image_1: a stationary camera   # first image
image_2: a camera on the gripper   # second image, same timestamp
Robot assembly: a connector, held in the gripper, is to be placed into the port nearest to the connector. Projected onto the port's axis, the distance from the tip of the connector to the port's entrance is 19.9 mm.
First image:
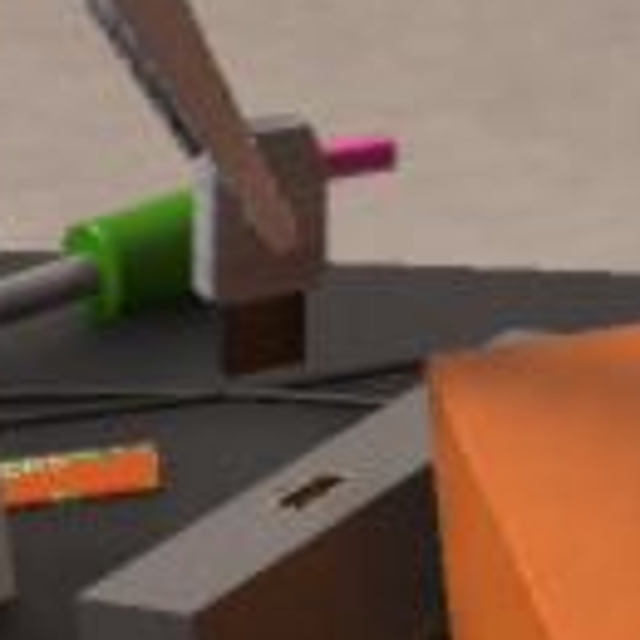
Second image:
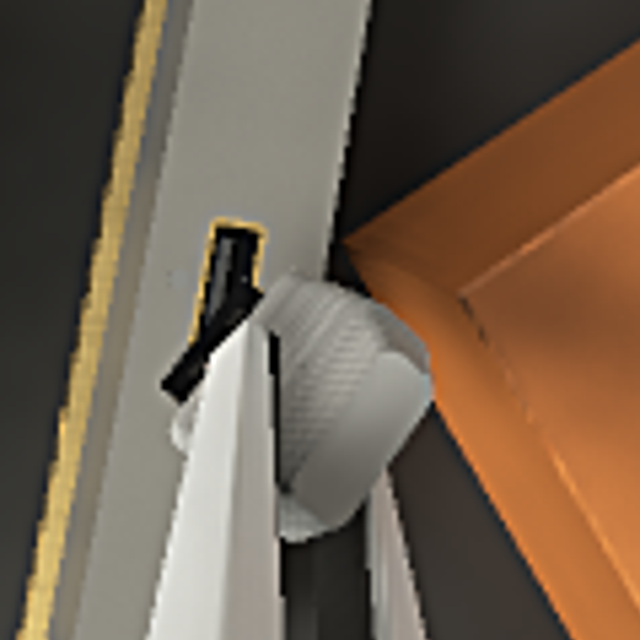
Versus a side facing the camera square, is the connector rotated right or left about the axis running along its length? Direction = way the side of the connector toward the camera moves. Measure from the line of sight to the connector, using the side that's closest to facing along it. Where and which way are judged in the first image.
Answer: Right

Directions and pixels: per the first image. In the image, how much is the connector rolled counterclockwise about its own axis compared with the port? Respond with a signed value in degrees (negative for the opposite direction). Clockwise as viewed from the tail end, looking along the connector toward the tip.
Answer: -30

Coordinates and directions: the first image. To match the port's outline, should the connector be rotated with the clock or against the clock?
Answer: against

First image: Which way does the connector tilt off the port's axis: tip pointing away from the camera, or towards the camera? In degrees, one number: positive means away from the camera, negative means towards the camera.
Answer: +5

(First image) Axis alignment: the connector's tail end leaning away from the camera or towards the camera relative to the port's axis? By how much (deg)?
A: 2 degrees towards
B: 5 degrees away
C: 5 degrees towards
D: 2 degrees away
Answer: C

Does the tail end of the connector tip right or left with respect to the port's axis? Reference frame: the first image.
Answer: Right

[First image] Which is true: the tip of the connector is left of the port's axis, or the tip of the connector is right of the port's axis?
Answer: Left

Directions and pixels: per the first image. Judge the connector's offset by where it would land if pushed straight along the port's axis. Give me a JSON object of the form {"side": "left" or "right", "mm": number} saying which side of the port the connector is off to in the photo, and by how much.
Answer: {"side": "left", "mm": 5}
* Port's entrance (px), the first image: (311, 491)
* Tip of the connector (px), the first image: (260, 365)
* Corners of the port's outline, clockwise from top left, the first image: (272, 505), (322, 474), (350, 478), (300, 509)
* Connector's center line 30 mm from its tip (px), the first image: (262, 166)
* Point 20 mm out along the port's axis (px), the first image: (296, 359)
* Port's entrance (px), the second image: (227, 286)
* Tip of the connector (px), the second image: (216, 346)
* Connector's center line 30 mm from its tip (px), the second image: (333, 419)
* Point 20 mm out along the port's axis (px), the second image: (263, 314)
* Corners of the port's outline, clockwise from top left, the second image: (216, 223), (260, 230), (239, 350), (194, 344)
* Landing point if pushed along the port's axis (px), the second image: (186, 315)
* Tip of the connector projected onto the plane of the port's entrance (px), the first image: (275, 497)
